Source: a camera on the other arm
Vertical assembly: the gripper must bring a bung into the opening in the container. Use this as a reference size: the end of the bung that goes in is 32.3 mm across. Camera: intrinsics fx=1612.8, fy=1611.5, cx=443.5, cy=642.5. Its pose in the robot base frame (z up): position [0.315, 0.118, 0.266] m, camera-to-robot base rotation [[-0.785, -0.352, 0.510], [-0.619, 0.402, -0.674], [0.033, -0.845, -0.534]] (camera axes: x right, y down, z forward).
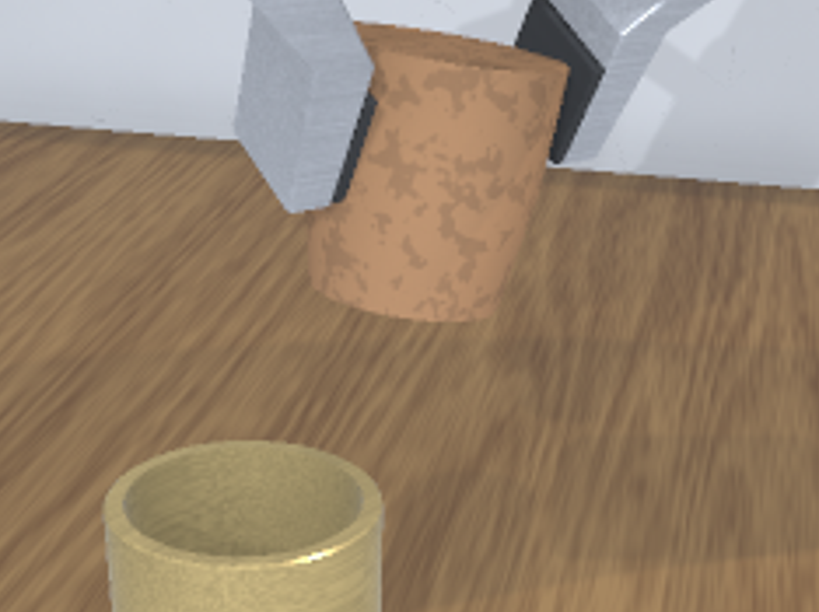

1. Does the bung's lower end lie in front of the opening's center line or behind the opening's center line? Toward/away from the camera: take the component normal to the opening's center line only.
behind

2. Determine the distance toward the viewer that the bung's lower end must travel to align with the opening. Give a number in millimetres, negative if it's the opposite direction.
14.8

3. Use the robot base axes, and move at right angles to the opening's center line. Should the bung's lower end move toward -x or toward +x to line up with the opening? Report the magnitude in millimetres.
6.7 mm +x

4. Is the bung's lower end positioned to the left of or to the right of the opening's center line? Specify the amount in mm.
22.4 mm right

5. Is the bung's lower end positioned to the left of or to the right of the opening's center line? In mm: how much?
22.4 mm right

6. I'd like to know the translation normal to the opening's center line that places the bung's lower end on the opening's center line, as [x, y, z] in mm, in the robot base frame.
[6.7, 26.0, 0.0]

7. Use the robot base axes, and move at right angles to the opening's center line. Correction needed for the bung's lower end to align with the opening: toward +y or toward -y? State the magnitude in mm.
26.0 mm +y

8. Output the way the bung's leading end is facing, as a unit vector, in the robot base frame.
[0.03, 0.16, -0.99]

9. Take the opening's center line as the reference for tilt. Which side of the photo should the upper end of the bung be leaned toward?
The left.

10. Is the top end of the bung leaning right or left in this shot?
Right.

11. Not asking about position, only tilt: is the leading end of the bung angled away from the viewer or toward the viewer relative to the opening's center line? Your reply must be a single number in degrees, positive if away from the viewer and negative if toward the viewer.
-5

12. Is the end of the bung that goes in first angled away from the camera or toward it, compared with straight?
toward

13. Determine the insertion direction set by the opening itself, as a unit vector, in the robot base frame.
[0.00, 0.00, -1.00]

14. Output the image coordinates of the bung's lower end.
(403, 292)

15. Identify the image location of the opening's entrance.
(244, 498)

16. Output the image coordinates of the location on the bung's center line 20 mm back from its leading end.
(425, 146)

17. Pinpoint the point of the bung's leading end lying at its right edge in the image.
(496, 305)

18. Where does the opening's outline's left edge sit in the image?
(123, 498)

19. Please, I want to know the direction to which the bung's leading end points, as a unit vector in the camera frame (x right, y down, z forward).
[-0.16, 0.89, 0.44]

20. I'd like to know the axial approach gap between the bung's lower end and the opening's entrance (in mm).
24.6

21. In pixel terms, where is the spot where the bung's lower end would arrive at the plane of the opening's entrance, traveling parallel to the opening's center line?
(400, 452)

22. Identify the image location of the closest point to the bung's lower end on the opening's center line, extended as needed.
(237, 331)

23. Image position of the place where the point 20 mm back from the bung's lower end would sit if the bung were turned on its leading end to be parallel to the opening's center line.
(406, 148)

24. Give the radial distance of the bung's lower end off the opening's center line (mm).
26.9
